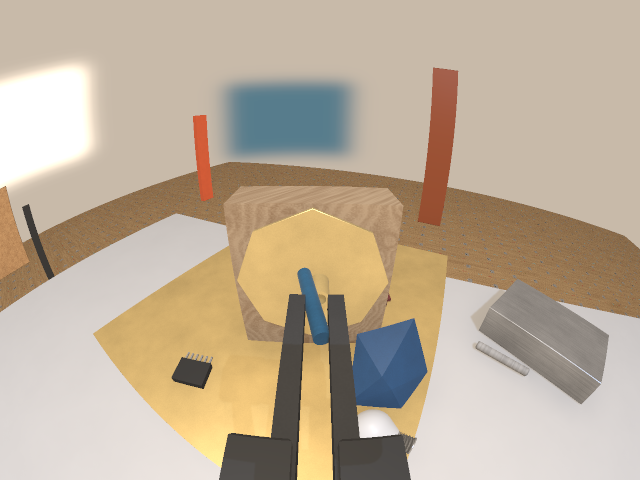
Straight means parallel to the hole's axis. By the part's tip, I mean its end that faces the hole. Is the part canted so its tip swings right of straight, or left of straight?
Left

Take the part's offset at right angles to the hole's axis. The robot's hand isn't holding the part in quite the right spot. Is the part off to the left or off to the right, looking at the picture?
It's off to the left.

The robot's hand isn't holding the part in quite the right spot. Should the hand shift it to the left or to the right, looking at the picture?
It should shift it to the right.

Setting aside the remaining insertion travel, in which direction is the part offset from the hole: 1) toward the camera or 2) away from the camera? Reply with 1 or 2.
1

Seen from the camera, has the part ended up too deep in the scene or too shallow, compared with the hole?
Too shallow

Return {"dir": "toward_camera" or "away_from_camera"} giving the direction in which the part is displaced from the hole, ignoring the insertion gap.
{"dir": "toward_camera"}
